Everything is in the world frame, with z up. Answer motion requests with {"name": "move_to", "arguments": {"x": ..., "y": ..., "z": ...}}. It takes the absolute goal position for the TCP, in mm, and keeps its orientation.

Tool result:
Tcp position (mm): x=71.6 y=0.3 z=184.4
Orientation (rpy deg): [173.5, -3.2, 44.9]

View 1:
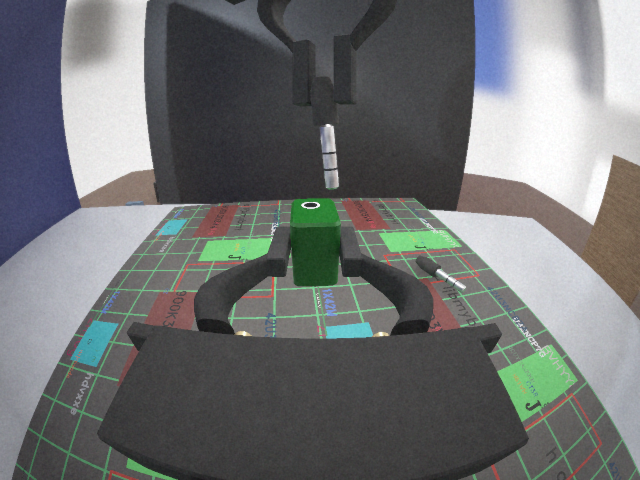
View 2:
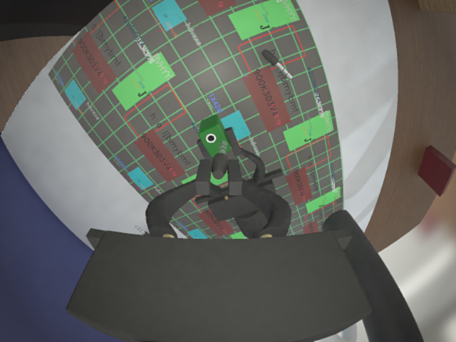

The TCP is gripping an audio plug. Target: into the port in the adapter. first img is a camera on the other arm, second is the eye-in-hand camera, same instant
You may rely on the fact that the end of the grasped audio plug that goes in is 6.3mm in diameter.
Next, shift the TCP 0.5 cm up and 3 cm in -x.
{"name": "move_to", "arguments": {"x": 41.6, "y": 0.3, "z": 189.4}}
